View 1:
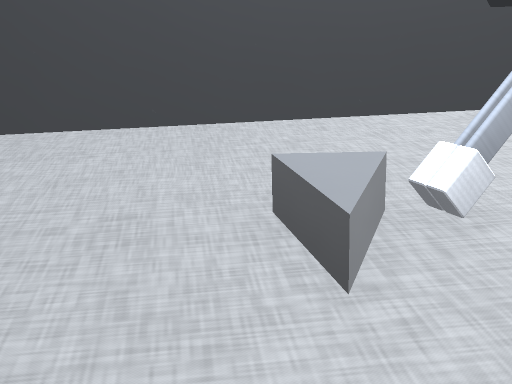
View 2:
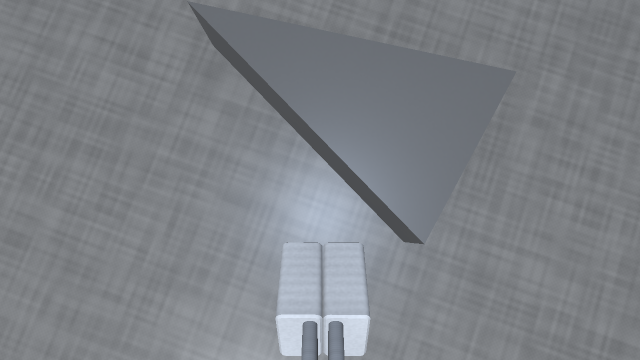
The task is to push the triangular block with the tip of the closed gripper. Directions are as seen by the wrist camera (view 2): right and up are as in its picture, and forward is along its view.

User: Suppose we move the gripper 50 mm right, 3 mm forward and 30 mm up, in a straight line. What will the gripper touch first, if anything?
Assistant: The triangular block
